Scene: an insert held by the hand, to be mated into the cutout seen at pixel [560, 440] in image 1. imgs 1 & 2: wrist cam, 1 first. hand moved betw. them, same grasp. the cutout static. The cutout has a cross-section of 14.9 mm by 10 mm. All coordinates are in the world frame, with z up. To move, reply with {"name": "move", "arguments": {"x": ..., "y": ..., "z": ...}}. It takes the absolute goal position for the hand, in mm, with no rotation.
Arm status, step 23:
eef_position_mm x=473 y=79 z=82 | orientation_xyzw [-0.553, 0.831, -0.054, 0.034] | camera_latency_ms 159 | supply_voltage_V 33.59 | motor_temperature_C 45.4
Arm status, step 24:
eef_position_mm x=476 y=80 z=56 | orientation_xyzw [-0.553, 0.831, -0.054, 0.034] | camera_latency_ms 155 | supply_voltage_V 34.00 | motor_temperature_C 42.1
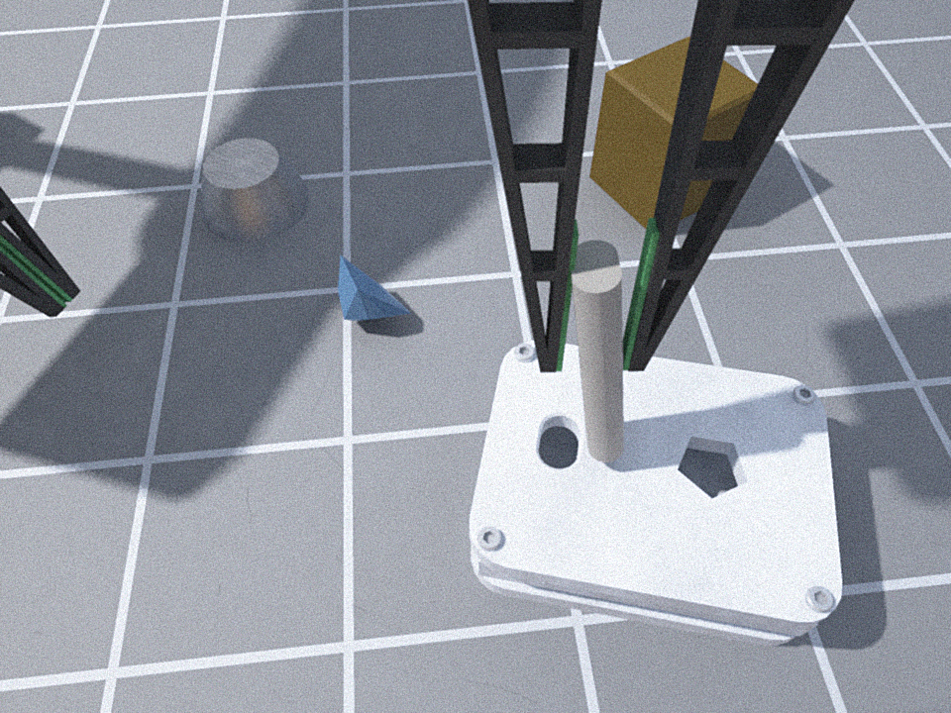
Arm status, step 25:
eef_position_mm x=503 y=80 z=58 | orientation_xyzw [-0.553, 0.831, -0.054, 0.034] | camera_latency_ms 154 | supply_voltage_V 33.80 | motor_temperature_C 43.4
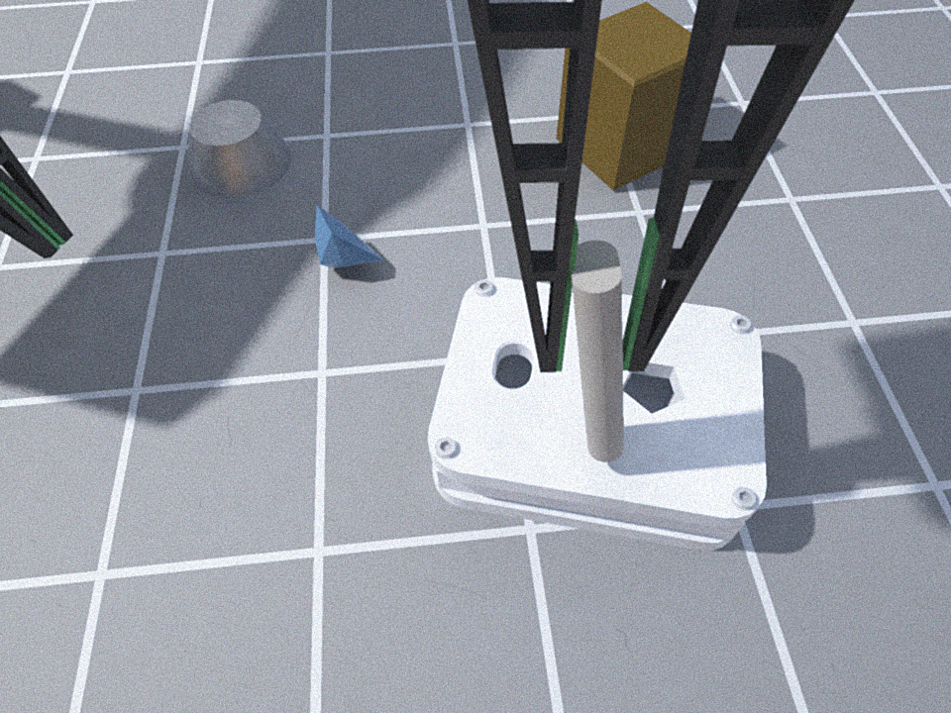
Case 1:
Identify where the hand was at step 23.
x=473 y=79 z=82
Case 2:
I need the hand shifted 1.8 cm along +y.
{"name": "move", "arguments": {"x": 503, "y": 98, "z": 58}}
